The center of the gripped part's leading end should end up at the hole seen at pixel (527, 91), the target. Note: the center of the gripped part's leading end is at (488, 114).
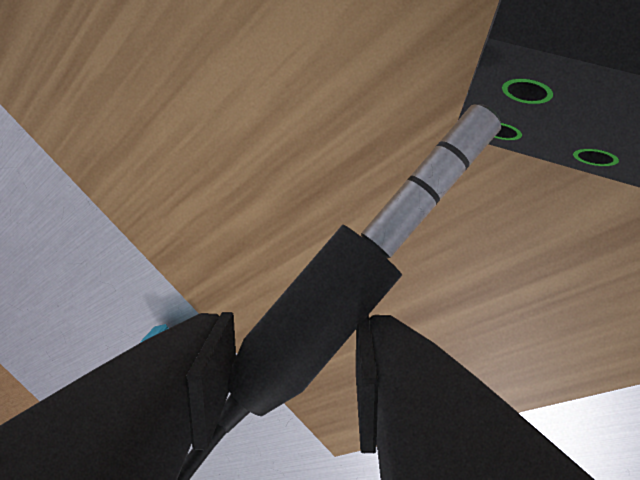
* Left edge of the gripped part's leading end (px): (477, 107)
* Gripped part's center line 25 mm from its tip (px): (391, 227)
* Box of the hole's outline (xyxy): [507, 81, 547, 100]
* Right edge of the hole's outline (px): (546, 95)
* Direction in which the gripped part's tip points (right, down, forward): [0.65, -0.76, 0.03]
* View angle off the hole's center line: 63 degrees
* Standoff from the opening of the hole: 1.0 cm
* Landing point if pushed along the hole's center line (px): (506, 62)
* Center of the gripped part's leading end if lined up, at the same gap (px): (510, 139)

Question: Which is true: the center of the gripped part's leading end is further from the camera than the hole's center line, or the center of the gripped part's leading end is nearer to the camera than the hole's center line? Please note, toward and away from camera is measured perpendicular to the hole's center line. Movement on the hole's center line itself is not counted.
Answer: Nearer

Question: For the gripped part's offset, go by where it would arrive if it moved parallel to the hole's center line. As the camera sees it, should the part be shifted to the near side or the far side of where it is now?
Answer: the far side
